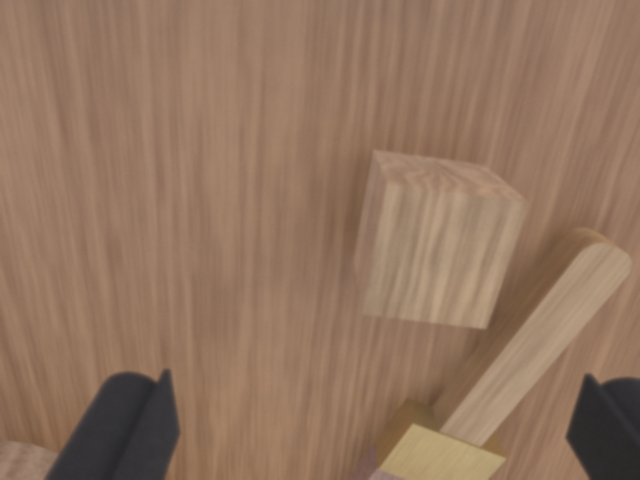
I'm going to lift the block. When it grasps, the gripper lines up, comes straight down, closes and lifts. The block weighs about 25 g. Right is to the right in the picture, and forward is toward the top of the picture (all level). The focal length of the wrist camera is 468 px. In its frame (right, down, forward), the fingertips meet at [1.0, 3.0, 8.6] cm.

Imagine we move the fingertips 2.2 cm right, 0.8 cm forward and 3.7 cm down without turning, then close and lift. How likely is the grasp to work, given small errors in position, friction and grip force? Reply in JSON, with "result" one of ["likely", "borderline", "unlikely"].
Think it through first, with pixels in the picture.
Open fingertips: [303, 269] and [598, 272]
Their height above the table: 3.6 cm
Way in: clear.
Between the pads: nothing. They close 0.3 cm short of it.
Answer: {"result": "unlikely"}

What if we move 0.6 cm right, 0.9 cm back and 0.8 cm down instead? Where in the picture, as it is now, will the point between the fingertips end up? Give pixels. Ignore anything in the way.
[396, 408]

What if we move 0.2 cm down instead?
[373, 395]

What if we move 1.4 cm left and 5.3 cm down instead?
[306, 267]

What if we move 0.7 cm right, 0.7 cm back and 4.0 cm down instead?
[384, 314]
